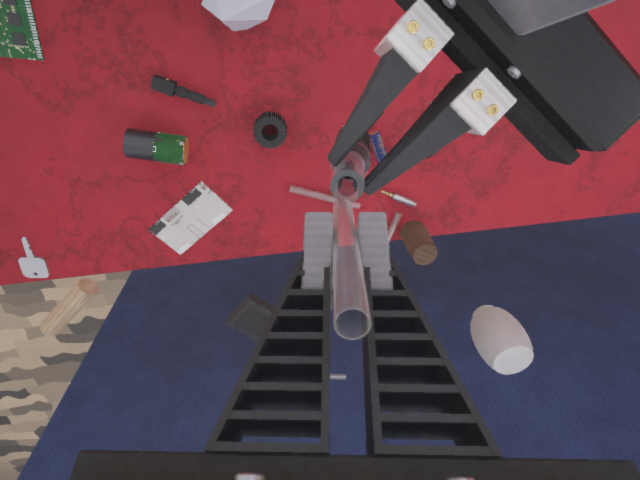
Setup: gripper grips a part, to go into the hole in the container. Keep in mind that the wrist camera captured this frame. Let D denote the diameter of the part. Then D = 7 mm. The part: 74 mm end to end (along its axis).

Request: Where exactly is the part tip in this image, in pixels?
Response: [342, 208]

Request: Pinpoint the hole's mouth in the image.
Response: [347, 186]

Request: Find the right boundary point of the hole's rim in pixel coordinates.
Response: [357, 187]

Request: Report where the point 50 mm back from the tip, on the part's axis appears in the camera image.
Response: [347, 268]

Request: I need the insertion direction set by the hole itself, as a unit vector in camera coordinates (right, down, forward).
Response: [0.10, -0.43, 0.90]

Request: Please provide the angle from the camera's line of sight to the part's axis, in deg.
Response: 17°

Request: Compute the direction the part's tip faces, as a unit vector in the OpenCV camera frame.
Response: [0.03, -0.36, 0.93]

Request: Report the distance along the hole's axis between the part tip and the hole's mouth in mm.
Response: 19.2 mm

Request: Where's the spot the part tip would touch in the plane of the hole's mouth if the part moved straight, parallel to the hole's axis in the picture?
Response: [345, 190]

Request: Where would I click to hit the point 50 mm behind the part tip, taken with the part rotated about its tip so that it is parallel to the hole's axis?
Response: [332, 282]

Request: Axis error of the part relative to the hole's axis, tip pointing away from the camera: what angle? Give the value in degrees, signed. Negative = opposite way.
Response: +5

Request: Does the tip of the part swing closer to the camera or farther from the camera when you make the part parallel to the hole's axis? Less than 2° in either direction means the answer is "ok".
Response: Closer

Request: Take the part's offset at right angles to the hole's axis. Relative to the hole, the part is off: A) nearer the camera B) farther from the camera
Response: B
